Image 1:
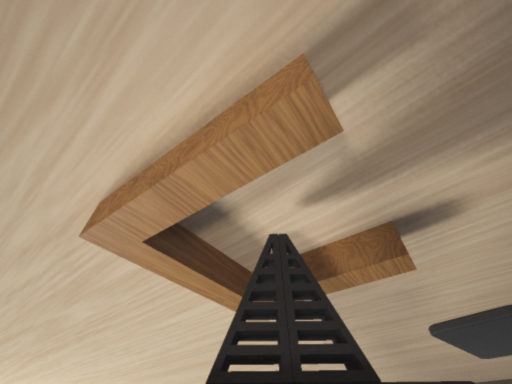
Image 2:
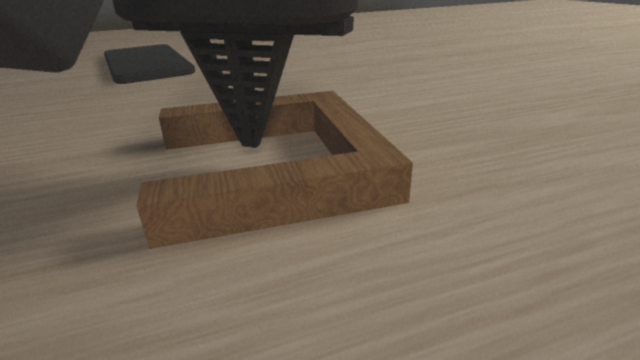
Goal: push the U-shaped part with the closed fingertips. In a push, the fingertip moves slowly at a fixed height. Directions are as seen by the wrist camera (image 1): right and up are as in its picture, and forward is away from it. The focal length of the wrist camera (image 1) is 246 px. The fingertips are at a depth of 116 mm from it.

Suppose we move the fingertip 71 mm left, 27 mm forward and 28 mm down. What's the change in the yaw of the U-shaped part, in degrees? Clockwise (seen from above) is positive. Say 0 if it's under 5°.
0

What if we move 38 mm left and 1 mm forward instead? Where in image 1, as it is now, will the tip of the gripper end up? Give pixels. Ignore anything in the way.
(198, 236)

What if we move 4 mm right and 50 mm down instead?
(286, 341)
